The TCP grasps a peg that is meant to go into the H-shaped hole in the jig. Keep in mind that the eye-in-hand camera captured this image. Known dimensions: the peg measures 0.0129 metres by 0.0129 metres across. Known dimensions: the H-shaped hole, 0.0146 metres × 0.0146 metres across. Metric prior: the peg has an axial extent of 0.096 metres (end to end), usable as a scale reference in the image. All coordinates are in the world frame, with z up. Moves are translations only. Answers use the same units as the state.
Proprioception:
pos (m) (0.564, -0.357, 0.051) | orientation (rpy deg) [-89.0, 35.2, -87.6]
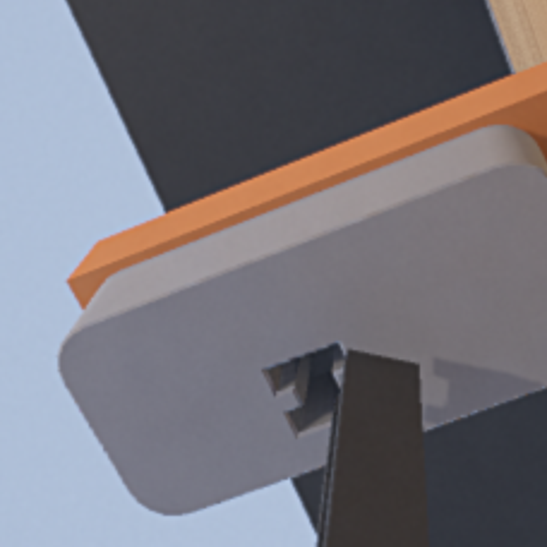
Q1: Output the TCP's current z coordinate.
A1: 0.051
